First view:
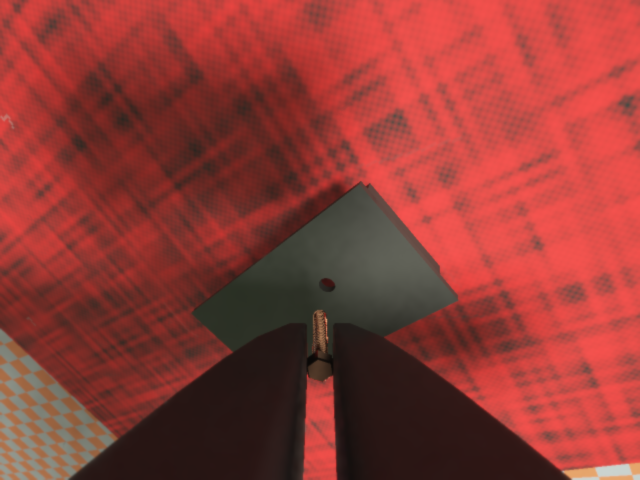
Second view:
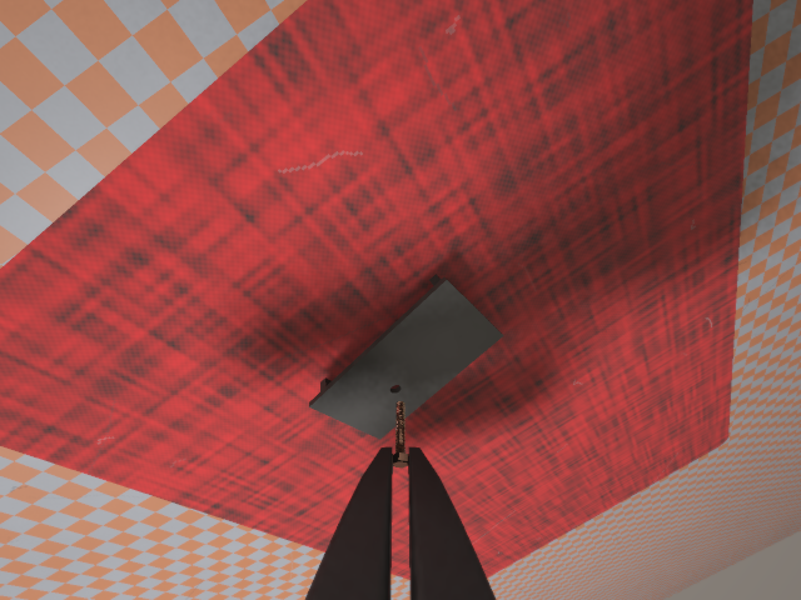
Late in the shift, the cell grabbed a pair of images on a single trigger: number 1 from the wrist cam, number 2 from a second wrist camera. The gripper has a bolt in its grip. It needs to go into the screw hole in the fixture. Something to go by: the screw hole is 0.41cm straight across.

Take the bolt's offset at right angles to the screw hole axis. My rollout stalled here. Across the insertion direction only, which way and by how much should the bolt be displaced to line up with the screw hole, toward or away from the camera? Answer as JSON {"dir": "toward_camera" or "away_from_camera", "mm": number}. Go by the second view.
{"dir": "away_from_camera", "mm": 2}
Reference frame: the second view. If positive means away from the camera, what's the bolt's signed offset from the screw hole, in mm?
-2 mm
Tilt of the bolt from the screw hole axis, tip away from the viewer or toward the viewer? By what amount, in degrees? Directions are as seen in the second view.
8° toward
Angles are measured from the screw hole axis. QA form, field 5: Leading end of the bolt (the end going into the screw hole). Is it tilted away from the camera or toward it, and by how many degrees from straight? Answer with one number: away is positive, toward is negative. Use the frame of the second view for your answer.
-8°
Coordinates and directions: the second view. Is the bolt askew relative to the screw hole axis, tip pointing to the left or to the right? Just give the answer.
right
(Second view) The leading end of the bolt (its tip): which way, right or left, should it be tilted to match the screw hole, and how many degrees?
Left, 16°
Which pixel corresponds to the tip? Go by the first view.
(320, 315)
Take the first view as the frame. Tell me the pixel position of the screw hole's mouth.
(327, 285)
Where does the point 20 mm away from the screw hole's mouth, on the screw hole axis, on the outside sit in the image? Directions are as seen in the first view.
(304, 343)
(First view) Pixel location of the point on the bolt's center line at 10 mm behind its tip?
(320, 340)
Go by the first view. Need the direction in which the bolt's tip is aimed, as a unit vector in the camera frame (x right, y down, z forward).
[0.00, -0.32, 0.95]
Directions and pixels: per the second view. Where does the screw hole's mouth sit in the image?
(395, 389)
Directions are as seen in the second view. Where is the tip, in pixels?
(400, 403)
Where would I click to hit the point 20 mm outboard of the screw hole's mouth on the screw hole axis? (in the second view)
(410, 437)
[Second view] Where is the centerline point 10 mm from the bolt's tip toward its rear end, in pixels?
(400, 432)
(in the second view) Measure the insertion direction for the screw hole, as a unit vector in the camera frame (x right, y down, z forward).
[-0.24, -0.50, 0.83]
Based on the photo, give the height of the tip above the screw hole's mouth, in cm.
0.9
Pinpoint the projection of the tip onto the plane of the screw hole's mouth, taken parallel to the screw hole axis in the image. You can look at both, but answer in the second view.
(394, 384)
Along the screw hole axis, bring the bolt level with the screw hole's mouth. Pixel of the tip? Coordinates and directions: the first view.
(328, 293)
